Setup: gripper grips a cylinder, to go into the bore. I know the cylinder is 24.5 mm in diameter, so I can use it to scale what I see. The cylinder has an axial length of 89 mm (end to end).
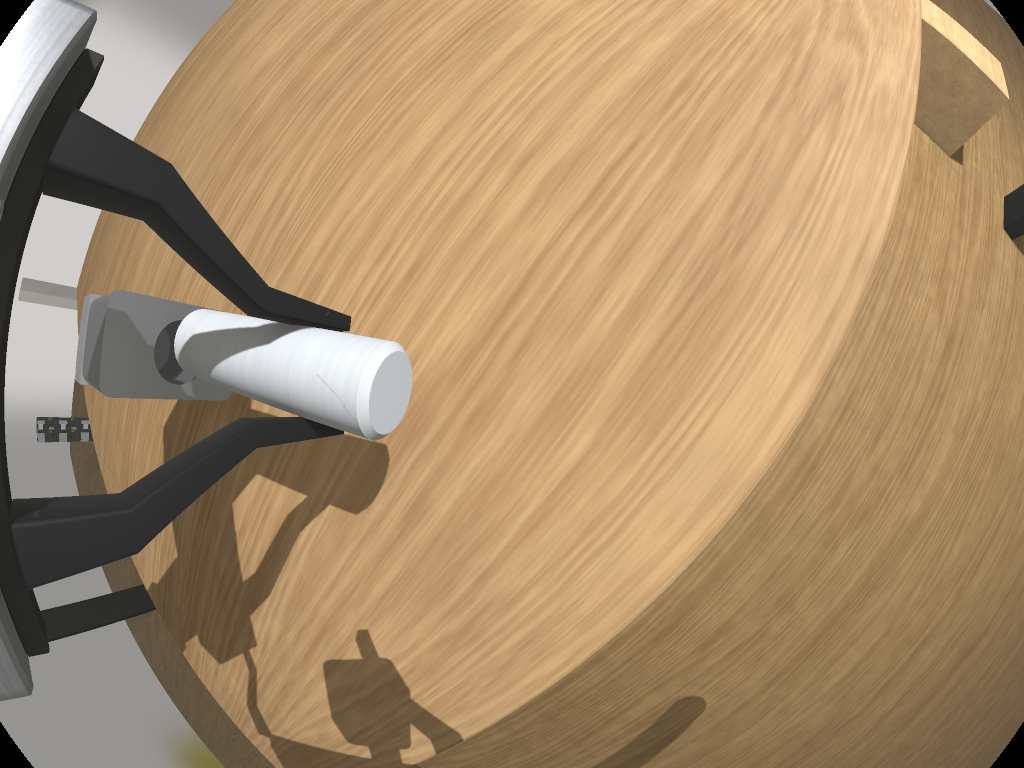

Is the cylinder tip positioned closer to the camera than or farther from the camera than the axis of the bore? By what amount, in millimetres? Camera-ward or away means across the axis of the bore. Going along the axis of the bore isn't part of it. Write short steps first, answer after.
Tip at (198,342), bore at (181,352)
Gap along the axis ≈ 11.8 mm
Pushed straight in, it lands at (186,340)
Its miss has a component of 4.5 px farther from the camera
Scale that way ≈ 2.1 px/mm
Offset = 4.5 / 2.1 = 2.1 mm
So: Farther, 2.1 mm
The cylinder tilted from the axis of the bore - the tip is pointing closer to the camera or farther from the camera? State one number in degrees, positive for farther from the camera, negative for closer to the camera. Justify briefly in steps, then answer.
Tip at (198,342)
50 mm back along its center line: (282,365)
If it were straight, that would be at (272,348)
The difference has a component of 12.7 px farther from the camera
At about 2.61 px/mm, that's 12.7 / 2.61 = 4.9 mm
Its tail end leans asin(4.9 / 50) = 6° that way, so its tip points closer to the camera
So: -6
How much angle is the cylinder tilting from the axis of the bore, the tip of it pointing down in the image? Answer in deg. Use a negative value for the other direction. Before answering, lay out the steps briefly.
Tip at (198,342)
50 mm back along its center line: (282,365)
If it were straight, that would be at (272,348)
The difference has a component of 15.0 px down in the image
At about 3.54 px/mm, that's 15.0 / 3.54 = 4.2 mm
Its tail end leans asin(4.2 / 50) = 5° that way, so its tip points up in the image
So: -5
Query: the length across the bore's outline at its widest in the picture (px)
65 px
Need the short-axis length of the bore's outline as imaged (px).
52 px
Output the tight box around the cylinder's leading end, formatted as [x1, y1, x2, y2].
[176, 314, 219, 369]
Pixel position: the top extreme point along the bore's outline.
(185,320)
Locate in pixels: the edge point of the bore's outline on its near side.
(154,349)
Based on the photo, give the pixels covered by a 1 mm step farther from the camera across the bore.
2.1
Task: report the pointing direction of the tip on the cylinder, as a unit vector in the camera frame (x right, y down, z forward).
[-0.96, -0.20, 0.19]
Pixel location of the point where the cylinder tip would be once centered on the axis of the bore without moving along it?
(192,354)
